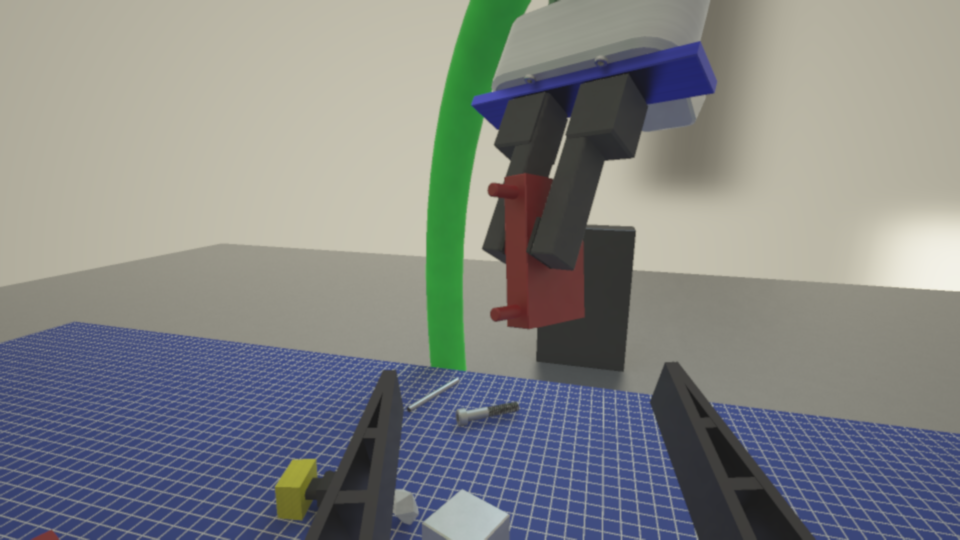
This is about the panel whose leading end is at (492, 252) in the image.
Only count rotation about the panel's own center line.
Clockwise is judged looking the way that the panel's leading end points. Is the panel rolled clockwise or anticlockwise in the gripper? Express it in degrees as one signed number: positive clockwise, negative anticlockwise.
4
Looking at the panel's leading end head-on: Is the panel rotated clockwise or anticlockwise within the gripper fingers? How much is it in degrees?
Anticlockwise, 4°
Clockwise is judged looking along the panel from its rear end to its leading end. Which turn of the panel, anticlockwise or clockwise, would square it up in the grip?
Anticlockwise
